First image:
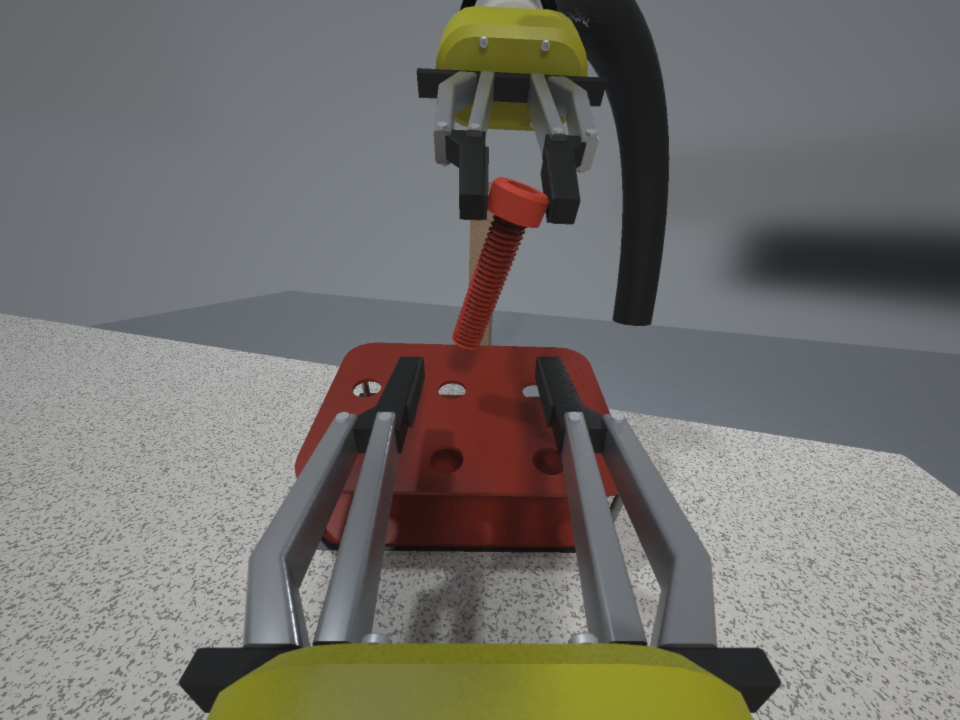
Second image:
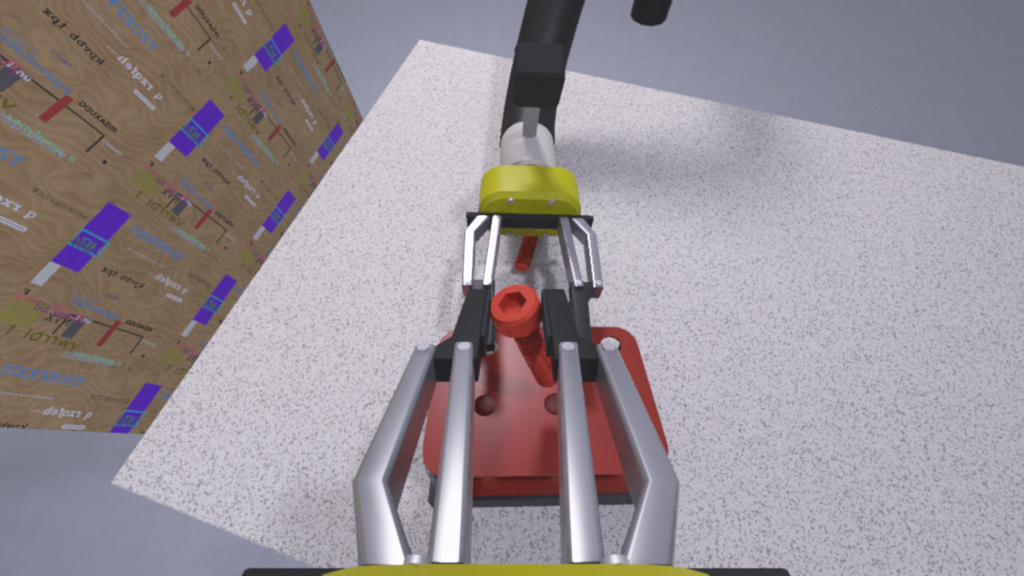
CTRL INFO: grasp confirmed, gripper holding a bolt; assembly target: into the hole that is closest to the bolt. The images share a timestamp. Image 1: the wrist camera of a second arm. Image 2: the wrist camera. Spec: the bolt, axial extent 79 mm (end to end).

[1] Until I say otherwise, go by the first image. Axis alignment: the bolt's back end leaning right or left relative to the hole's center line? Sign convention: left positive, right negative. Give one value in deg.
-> -16.6

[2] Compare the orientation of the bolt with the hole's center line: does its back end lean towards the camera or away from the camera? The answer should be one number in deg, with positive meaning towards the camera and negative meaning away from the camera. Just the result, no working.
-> -1.4

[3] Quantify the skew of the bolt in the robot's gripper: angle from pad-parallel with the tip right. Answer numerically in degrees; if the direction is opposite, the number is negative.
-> -16.3

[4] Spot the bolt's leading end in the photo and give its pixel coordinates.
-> x=465, y=341

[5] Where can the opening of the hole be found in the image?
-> x=452, y=389

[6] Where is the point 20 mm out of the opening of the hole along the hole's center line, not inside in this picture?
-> x=451, y=362

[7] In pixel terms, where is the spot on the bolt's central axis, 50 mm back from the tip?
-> x=498, y=253

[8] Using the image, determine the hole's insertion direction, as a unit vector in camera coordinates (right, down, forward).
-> [-0.04, 0.79, 0.61]

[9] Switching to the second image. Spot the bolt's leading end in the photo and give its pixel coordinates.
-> x=548, y=376

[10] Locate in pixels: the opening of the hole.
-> x=555, y=403

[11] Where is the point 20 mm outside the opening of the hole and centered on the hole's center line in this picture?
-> x=557, y=390

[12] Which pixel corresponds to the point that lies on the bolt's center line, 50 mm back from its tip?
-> x=528, y=335

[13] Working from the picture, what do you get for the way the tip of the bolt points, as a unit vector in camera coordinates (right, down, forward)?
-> [0.28, 0.62, 0.73]

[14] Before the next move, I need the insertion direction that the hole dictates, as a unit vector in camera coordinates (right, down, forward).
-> [0.00, 0.67, 0.74]

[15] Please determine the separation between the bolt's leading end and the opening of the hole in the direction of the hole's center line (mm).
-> 36 mm

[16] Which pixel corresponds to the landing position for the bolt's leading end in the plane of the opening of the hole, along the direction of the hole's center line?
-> x=544, y=401

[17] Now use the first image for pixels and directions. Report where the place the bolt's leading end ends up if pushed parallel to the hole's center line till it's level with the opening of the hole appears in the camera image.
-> x=464, y=391
